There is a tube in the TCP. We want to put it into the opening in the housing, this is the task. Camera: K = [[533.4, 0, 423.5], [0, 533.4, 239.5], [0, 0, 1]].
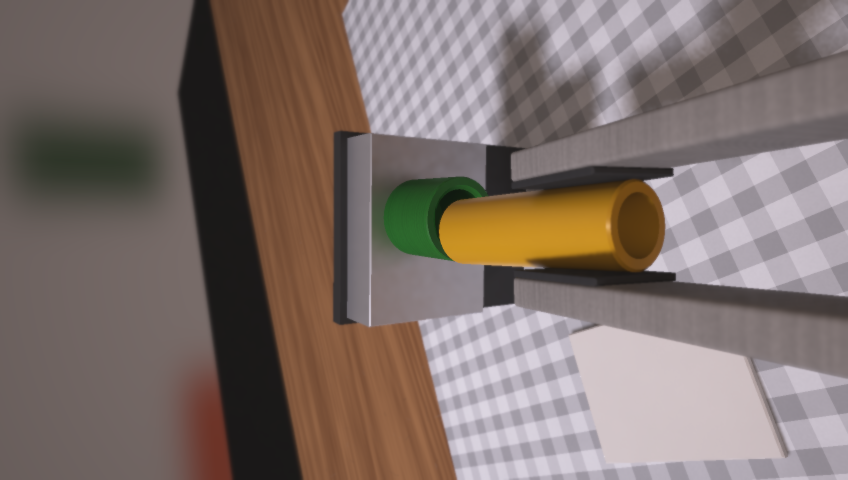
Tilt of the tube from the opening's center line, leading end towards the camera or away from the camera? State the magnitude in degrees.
1° away
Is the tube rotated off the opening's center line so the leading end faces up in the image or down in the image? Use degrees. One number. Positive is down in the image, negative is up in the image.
4
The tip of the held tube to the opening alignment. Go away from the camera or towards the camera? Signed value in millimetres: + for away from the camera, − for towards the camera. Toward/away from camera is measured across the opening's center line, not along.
8
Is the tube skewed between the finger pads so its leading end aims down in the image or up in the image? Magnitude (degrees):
0°
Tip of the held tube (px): (465, 231)
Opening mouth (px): (461, 219)
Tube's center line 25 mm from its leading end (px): (527, 229)
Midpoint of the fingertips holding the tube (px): (547, 228)
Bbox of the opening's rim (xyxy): [437, 189, 485, 249]
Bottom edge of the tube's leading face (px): (465, 263)
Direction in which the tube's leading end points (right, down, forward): [-0.54, 0.01, 0.84]
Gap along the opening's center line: 12 mm
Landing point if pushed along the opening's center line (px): (441, 229)
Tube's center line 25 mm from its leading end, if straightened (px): (527, 236)
